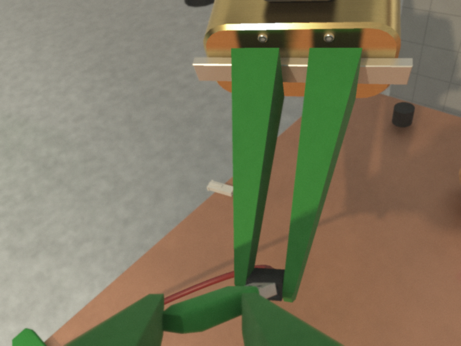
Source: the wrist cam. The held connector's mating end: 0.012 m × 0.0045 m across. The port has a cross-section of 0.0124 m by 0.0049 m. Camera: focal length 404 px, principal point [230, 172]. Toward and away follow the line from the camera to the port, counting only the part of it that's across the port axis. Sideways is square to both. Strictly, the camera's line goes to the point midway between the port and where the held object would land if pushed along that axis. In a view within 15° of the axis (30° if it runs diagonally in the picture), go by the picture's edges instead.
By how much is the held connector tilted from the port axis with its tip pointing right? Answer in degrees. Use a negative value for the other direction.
+29

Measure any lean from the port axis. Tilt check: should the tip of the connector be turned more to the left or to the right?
left

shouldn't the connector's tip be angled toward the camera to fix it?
no

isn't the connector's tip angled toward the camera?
yes

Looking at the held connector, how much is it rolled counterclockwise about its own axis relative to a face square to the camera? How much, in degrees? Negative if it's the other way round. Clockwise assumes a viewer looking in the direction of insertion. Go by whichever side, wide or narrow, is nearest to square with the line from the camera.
-15

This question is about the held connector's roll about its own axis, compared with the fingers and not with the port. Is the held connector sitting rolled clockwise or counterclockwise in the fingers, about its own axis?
Counterclockwise

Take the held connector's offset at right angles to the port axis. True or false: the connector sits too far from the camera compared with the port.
False

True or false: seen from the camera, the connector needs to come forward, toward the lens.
False

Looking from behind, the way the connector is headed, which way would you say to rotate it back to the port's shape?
Clockwise.

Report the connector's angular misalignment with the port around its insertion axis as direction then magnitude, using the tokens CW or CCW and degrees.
CCW 13

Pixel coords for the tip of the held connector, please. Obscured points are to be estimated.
[264, 288]

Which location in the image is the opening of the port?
[263, 291]

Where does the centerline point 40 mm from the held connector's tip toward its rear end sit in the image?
[185, 318]

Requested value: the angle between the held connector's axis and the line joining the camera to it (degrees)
44 deg

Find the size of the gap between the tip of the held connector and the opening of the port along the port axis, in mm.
3.8 mm

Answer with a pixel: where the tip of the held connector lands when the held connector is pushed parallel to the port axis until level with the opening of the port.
[266, 285]

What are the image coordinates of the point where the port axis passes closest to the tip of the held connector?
[262, 294]
